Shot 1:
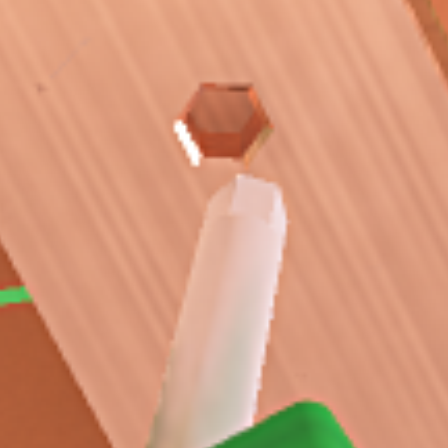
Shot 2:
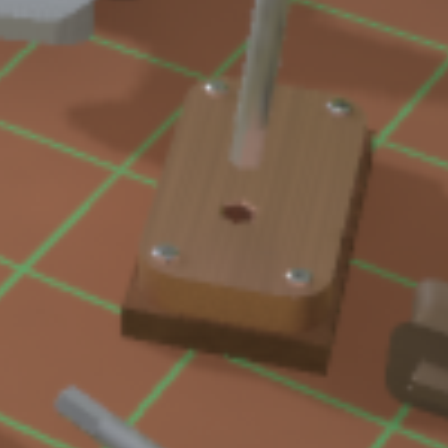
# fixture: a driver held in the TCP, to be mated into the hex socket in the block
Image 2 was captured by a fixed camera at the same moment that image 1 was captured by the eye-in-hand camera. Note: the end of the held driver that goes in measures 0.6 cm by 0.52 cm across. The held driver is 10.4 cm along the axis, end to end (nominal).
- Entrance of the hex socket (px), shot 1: (223, 126)
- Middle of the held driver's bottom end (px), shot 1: (248, 209)
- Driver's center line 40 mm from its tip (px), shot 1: (206, 406)
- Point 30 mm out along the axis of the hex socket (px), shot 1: (233, 260)
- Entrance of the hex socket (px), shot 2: (238, 211)
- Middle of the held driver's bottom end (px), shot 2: (245, 160)
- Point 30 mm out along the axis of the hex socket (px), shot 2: (248, 83)
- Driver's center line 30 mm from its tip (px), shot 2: (266, 38)
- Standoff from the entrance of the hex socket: 9 mm
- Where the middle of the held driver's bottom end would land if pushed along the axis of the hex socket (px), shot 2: (242, 199)
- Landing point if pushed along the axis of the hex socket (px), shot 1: (245, 170)

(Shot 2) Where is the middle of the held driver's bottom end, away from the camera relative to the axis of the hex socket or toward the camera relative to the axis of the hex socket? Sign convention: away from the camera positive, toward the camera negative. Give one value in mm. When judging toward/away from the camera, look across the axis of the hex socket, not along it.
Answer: 4

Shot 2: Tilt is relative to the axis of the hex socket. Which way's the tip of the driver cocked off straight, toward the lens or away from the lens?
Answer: Away

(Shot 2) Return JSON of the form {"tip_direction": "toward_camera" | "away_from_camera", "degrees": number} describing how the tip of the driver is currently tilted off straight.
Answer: {"tip_direction": "away_from_camera", "degrees": 4}

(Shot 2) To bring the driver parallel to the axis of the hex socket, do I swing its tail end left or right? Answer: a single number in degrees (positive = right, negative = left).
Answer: -4

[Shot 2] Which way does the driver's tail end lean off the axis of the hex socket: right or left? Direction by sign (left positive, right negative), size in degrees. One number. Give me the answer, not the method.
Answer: -4

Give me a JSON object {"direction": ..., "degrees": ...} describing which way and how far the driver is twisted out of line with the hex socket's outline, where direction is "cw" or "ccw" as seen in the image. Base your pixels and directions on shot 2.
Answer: {"direction": "cw", "degrees": 12}
